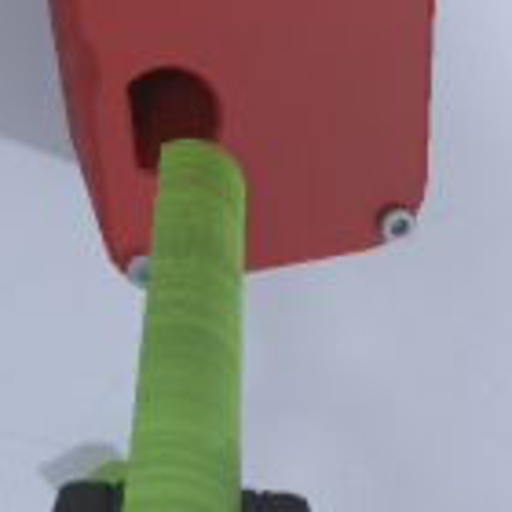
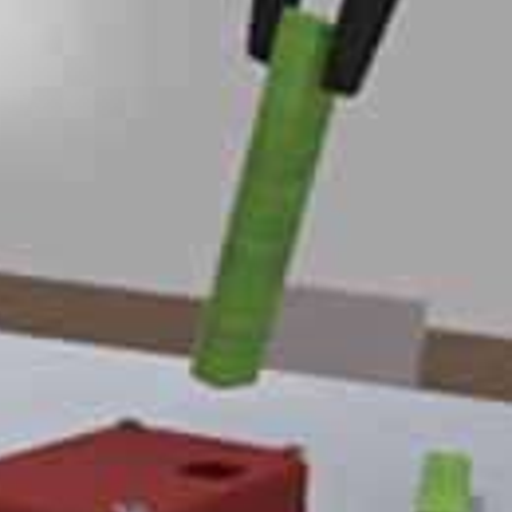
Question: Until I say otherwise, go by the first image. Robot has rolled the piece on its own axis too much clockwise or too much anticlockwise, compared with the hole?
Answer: clockwise

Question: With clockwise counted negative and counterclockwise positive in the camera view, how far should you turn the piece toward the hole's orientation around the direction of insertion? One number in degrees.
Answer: +8°

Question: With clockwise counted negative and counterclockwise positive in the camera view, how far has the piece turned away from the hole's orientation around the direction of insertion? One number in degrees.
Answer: -8°

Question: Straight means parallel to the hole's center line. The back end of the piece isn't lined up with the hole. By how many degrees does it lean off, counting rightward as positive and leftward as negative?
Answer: -13°

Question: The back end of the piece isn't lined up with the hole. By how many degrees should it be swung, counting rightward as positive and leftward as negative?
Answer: +13°
